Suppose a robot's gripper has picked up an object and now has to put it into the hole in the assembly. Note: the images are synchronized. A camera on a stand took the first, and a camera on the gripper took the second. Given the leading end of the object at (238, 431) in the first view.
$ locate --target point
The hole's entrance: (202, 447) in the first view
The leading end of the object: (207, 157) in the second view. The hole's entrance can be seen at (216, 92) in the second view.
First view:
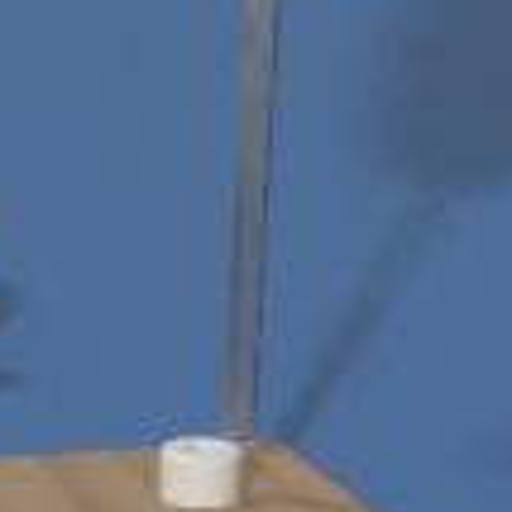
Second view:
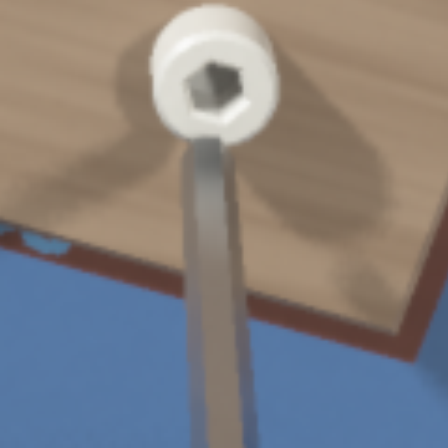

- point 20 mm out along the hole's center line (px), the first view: (211, 239)
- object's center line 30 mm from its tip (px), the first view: (256, 121)
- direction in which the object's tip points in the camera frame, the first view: [-0.10, 0.97, 0.24]
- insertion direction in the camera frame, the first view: [-0.09, 0.97, 0.22]
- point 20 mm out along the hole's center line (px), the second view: (234, 235)
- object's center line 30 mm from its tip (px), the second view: (222, 401)
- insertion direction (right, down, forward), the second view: [-0.06, -0.27, 0.96]
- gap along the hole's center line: 0.1 cm
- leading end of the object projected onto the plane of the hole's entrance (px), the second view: (206, 150)
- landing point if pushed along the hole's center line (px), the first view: (238, 443)
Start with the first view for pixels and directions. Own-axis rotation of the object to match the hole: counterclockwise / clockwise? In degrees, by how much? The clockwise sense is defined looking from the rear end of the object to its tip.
clockwise, 20°
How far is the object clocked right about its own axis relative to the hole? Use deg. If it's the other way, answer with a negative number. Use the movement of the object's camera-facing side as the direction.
+20
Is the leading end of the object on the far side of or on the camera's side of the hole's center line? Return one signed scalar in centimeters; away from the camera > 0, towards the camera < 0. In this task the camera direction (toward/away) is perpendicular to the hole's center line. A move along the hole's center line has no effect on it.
+0.2
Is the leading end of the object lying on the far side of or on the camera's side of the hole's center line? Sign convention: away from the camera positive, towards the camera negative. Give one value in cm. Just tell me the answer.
+0.2
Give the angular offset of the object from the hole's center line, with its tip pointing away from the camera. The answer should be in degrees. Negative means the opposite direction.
+1
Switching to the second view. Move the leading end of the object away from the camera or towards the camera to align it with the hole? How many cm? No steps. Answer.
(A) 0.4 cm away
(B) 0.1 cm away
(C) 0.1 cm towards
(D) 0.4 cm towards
D
